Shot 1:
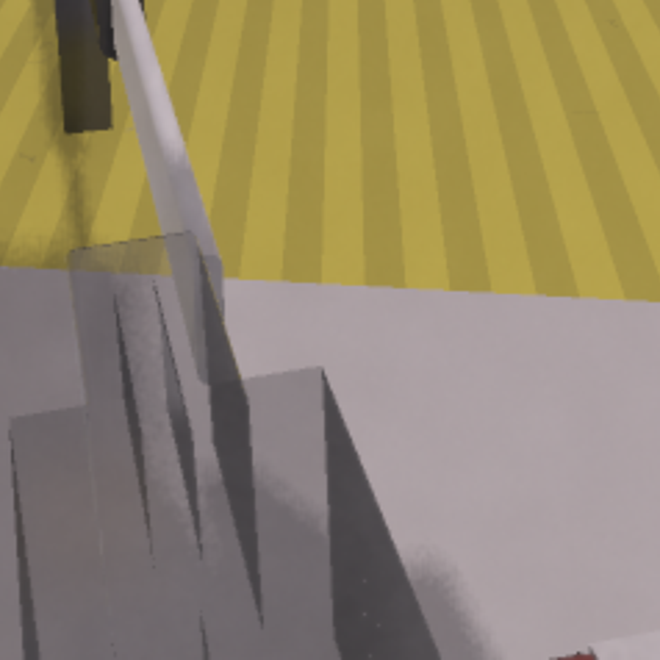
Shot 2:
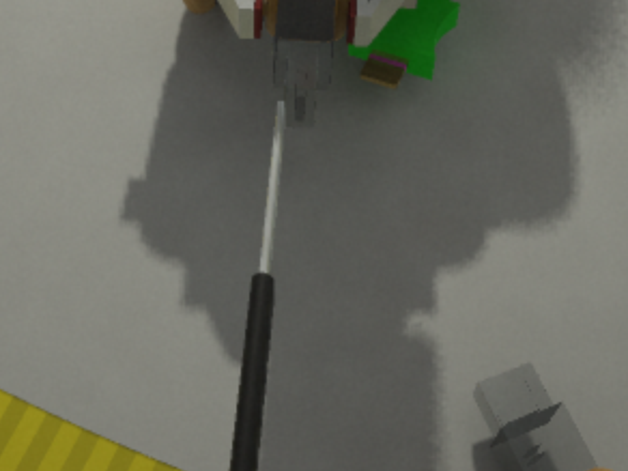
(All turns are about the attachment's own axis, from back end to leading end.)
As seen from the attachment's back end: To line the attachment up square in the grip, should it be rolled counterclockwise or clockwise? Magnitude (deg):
0°
